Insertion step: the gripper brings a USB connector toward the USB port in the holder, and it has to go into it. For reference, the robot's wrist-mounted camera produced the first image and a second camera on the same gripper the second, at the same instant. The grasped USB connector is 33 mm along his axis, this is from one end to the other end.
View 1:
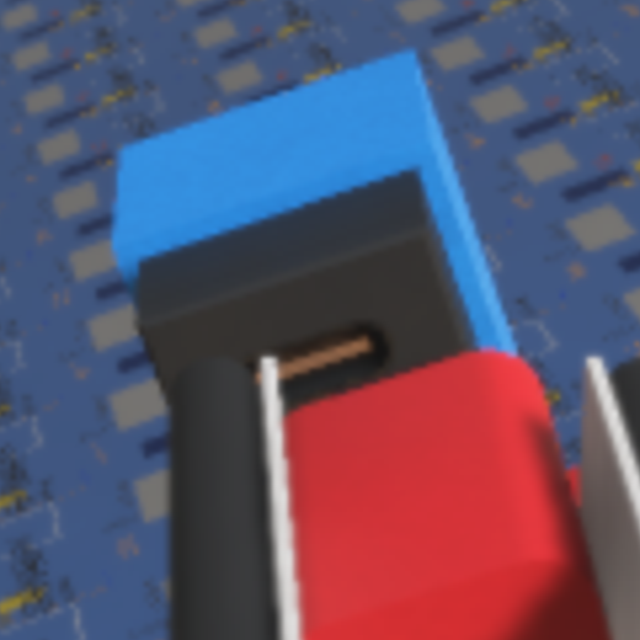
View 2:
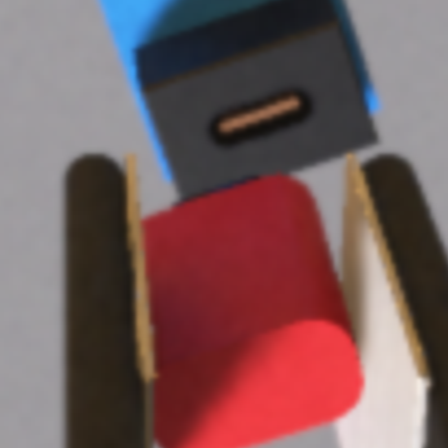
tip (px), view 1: [399, 390]
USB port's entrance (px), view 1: [313, 366]
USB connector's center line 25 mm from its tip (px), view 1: [435, 592]
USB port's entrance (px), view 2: [260, 118]
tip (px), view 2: [219, 200]
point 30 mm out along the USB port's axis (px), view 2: [302, 267]
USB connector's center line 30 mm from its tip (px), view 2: [249, 374]
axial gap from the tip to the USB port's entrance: 11 mm
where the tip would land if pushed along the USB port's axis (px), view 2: [208, 151]
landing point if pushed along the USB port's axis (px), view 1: [389, 319]
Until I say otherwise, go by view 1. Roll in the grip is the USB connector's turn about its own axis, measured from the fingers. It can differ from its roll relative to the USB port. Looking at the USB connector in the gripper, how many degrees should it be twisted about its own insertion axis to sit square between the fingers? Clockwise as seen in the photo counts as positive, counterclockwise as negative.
20°
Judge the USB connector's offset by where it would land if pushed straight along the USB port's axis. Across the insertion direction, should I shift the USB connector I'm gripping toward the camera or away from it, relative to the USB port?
I should shift it away from the camera.
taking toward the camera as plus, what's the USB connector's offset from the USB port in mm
+2 mm
